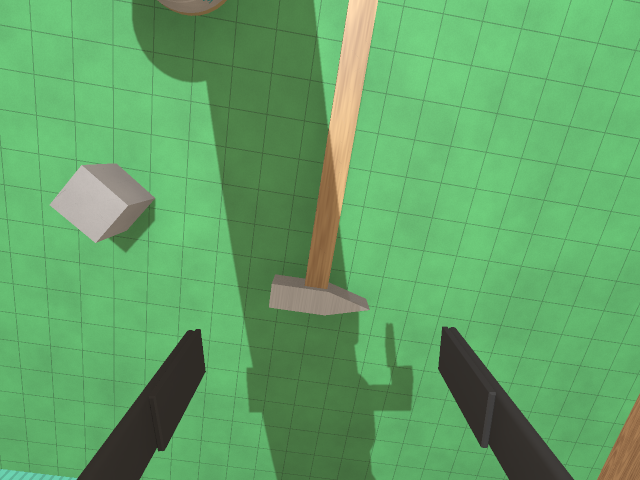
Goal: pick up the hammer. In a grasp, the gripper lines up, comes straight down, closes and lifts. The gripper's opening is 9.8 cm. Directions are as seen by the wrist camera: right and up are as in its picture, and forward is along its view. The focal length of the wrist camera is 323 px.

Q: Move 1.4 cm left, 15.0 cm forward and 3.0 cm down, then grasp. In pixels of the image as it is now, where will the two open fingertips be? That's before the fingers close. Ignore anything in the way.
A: (249, 326) and (360, 325)

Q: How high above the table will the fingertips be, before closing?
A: 1.2 cm

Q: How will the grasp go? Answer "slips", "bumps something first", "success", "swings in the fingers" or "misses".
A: misses
